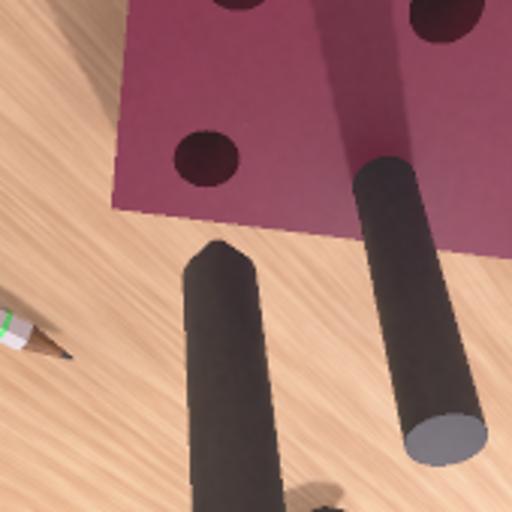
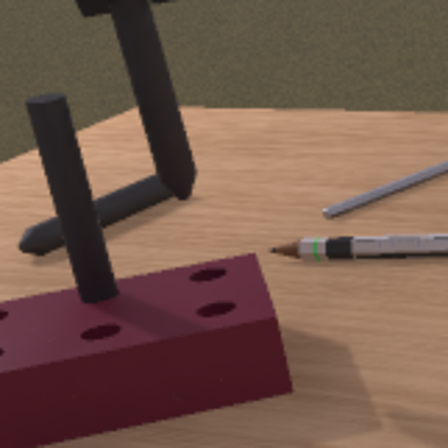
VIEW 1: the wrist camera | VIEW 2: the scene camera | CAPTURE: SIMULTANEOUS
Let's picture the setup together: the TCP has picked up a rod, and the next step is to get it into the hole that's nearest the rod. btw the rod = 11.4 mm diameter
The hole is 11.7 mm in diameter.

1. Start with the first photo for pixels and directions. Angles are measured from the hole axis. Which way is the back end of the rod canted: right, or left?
It's canted right.
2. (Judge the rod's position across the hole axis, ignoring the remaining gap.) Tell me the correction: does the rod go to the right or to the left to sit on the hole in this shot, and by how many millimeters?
To the left, 1.6 millimeters
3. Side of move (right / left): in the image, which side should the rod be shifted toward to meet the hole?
Left
